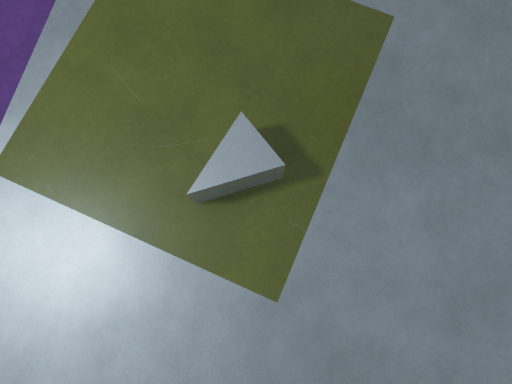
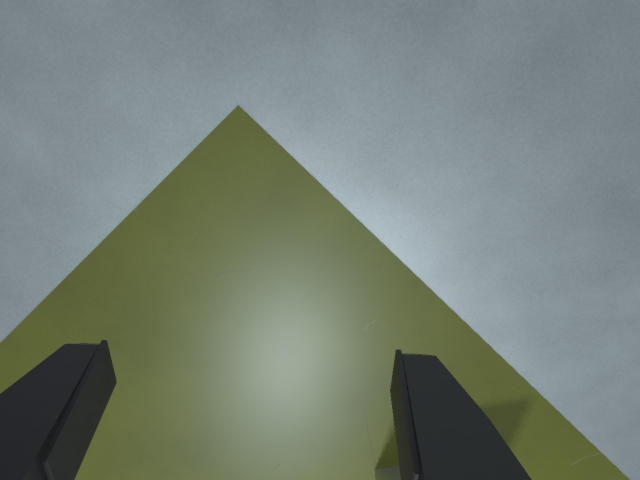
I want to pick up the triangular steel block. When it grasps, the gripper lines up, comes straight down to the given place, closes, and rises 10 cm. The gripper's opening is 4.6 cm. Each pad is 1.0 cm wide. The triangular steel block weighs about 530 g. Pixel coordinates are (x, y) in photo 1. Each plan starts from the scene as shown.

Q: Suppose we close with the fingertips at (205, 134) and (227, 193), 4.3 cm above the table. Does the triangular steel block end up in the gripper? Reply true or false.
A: false

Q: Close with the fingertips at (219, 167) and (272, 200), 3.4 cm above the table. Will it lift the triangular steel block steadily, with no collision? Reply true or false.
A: false

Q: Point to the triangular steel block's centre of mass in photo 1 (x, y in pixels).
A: (239, 163)
